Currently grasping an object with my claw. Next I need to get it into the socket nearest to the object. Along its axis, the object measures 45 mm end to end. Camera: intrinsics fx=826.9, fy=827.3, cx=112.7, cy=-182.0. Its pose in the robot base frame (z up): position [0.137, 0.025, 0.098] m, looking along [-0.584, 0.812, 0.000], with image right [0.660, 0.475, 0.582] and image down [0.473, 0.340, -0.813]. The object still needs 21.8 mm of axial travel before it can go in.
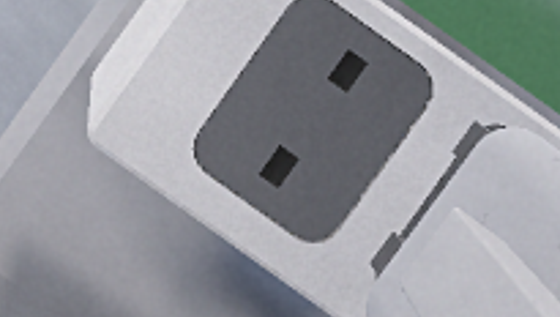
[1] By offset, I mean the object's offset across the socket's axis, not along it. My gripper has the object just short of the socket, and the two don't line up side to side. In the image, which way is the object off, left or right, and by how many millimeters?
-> Right, 14 mm
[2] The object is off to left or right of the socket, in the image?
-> Right
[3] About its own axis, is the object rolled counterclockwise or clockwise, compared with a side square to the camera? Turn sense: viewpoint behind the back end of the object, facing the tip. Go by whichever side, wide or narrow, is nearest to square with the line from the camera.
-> counterclockwise
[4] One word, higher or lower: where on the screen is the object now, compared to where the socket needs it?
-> lower
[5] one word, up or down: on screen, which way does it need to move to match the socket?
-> up
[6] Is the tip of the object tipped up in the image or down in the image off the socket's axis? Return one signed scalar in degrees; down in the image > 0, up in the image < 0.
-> 0
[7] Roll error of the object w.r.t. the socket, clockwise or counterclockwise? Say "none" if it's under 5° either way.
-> none
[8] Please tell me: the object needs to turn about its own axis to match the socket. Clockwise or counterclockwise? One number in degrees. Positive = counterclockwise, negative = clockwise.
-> 1
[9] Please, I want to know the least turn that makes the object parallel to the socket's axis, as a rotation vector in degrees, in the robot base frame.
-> [0, 0, 0]
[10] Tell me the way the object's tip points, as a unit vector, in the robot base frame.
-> [-0.58, 0.81, 0.00]
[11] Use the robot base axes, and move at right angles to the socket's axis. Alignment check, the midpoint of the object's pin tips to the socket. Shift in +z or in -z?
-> -z
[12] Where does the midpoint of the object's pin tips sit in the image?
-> (431, 197)
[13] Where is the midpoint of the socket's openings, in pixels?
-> (313, 118)
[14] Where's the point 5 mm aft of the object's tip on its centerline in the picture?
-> (443, 212)
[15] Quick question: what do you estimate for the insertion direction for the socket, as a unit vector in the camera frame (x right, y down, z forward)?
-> [0.00, 0.00, 1.00]
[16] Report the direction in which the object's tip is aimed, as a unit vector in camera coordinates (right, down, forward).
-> [0.00, 0.00, 1.00]
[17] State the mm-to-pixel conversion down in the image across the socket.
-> 5.4
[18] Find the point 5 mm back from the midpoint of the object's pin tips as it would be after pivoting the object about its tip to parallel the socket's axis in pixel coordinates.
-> (443, 212)
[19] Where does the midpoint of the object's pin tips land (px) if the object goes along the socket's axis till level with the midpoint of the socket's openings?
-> (386, 143)
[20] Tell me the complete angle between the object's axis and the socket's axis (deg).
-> 0°
